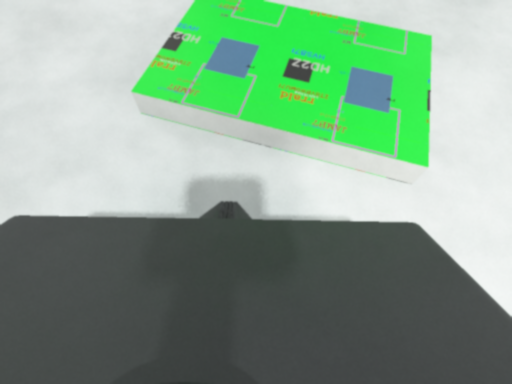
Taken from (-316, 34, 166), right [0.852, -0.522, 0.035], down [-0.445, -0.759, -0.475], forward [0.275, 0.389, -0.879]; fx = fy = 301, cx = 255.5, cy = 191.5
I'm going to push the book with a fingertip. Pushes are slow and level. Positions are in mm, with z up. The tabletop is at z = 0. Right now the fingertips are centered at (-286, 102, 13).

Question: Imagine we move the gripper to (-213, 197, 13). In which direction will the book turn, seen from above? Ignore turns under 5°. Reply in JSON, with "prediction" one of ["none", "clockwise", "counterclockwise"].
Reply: {"prediction": "clockwise"}

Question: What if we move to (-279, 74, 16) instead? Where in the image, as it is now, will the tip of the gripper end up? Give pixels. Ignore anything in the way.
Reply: (265, 239)

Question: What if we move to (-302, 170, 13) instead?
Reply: (154, 134)

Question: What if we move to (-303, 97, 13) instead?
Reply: (204, 227)

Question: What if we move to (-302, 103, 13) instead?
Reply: (202, 217)
